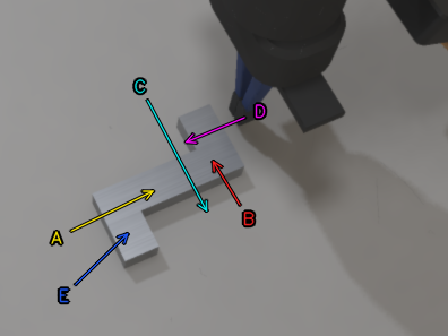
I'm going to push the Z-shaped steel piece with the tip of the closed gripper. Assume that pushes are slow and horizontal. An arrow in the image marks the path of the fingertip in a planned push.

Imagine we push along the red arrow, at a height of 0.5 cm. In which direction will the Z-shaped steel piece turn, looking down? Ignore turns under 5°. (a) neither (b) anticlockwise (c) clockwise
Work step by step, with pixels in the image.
The push goes from (239, 204) to (213, 161).
In the image, it goes mostly up.
The center of mass is at (168, 184).
The push's line passes right of the center of mass.
Pushing up, right of the center of mass, turns it counterclockwise.
Answer: b
